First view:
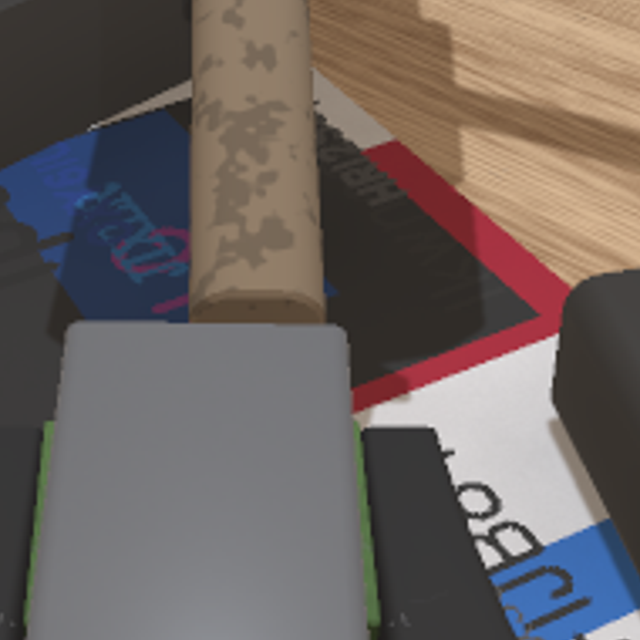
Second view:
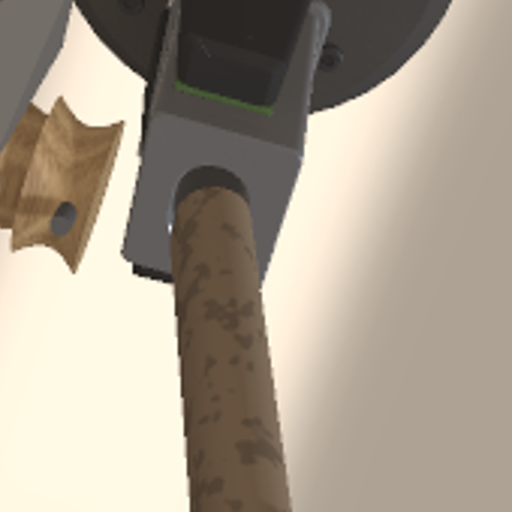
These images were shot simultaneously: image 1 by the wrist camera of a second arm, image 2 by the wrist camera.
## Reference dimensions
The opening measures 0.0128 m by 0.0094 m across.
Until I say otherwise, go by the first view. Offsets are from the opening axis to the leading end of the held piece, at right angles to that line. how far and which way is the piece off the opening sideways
4 mm right

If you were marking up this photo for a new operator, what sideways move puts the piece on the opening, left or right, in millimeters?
Left, 4 mm

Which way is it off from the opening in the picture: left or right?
Right

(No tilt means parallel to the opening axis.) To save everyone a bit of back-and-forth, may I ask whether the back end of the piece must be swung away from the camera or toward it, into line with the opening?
Away
